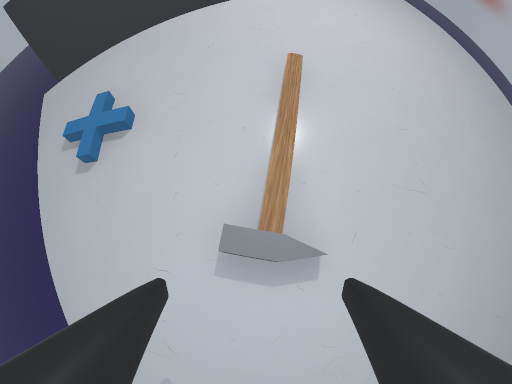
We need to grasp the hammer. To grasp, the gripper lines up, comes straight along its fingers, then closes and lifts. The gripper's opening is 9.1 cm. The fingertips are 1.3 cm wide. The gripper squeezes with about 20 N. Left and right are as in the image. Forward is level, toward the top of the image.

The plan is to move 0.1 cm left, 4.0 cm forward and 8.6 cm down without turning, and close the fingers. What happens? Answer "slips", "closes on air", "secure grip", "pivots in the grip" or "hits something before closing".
hits something before closing

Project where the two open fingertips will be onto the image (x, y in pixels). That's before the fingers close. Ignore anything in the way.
(204, 235) and (304, 235)

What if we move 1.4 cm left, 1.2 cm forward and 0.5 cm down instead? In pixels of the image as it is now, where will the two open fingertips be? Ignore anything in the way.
(148, 264) and (314, 268)

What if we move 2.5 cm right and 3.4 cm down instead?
(222, 286) and (357, 280)

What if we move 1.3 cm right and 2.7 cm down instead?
(202, 286) and (345, 282)

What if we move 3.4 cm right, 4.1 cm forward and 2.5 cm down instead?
(236, 222) and (369, 219)

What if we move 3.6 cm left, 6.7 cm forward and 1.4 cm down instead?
(135, 178) and (271, 177)

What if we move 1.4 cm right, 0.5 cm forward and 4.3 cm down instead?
(210, 277) and (339, 274)

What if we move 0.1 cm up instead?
(166, 288) and (343, 288)

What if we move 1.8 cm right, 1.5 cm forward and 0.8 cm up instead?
(196, 261) and (378, 255)
